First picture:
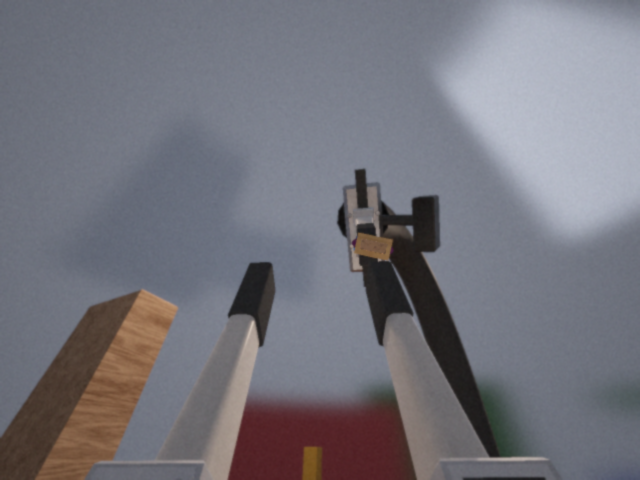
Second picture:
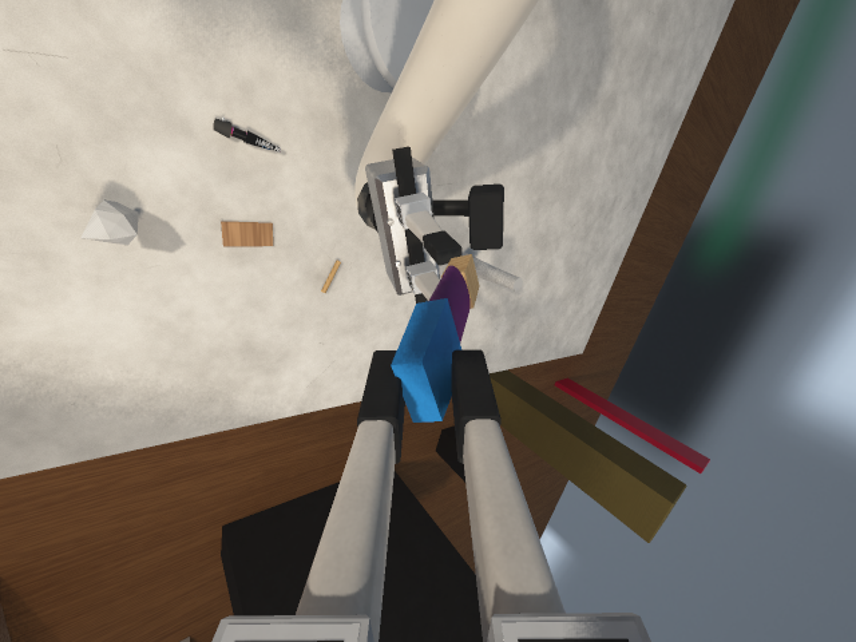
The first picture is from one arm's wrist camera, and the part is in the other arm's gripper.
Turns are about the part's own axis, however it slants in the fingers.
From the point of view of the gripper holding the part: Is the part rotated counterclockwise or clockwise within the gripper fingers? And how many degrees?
16° counterclockwise
